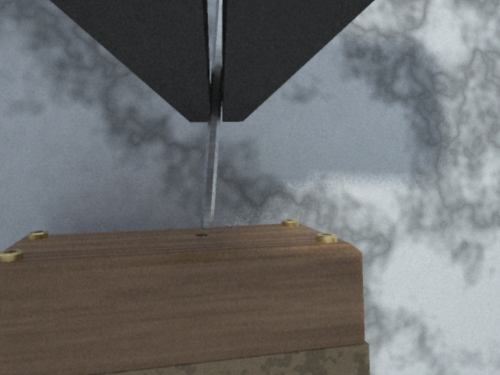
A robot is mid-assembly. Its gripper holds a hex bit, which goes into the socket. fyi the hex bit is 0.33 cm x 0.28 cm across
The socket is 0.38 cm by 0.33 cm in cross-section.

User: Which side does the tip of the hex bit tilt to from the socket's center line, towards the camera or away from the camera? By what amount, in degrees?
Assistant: Towards, 4.7 degrees

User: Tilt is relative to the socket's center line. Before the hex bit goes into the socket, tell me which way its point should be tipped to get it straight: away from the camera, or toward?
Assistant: Away

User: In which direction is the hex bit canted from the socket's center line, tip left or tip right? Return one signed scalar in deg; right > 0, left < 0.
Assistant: -4.9

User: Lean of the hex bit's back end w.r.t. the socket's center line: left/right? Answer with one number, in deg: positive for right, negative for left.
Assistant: 4.9

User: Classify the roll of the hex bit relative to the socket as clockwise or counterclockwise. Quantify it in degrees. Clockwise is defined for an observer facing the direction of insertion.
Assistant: Can't tell exactly from this view: probably between 17.0 degrees clockwise and 20.0 degrees counterclockwise. A closer look or another angle would help.

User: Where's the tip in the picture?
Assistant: [206, 228]

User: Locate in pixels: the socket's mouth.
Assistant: [201, 235]

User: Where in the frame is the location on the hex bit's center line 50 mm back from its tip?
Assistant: [219, 39]

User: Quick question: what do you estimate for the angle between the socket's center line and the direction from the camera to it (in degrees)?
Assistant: 79.3 degrees

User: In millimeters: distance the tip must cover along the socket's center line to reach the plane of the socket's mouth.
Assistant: 2 mm

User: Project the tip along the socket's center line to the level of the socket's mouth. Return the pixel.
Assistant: [206, 235]

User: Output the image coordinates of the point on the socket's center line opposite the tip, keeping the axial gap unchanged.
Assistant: [201, 228]
